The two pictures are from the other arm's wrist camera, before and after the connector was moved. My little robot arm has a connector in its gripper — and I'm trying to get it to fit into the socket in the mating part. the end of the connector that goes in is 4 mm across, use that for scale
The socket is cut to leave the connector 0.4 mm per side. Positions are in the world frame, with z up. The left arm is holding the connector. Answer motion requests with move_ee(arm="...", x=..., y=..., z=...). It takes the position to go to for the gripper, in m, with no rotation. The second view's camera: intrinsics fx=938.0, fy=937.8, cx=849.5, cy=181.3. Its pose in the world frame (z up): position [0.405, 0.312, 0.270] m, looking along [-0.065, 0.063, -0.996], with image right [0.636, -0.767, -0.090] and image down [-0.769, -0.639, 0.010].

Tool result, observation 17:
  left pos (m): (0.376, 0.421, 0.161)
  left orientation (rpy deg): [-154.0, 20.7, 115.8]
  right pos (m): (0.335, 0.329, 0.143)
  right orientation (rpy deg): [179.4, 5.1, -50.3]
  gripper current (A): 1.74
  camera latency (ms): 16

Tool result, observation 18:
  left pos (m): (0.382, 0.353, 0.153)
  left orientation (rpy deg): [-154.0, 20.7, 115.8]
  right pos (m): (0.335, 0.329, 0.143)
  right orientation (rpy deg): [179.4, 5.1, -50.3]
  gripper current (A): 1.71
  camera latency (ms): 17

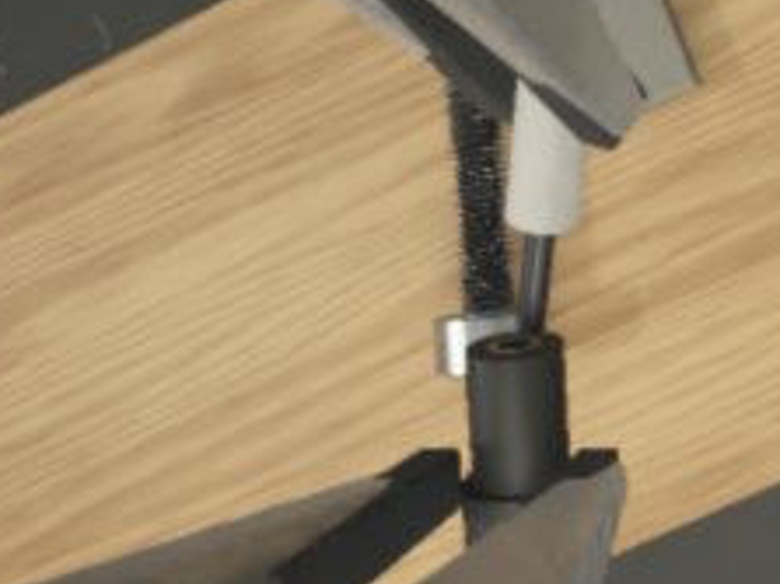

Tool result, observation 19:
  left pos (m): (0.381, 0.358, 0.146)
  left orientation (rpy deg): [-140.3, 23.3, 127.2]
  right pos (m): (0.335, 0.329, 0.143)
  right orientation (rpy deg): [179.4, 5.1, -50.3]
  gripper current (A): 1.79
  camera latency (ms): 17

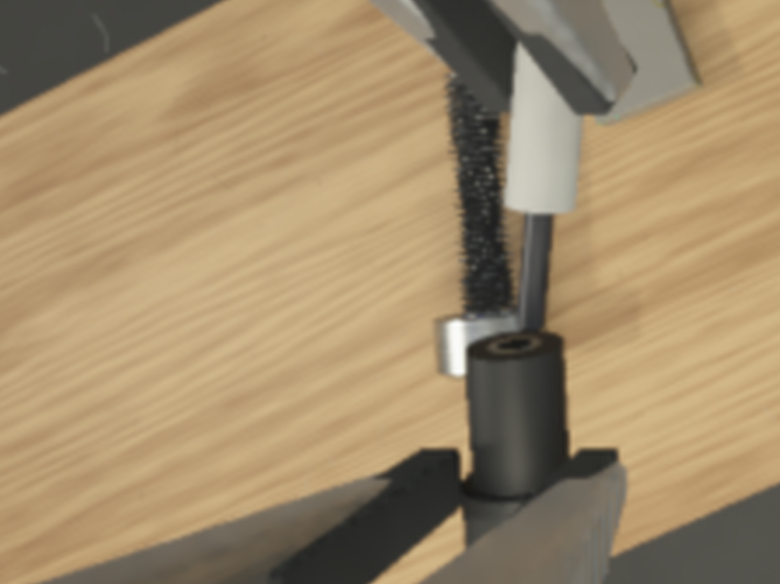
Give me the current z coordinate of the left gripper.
0.146 m
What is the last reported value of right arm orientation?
[179.4, 5.1, -50.3]
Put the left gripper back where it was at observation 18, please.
move_ee(arm="left", x=0.382, y=0.353, z=0.153)
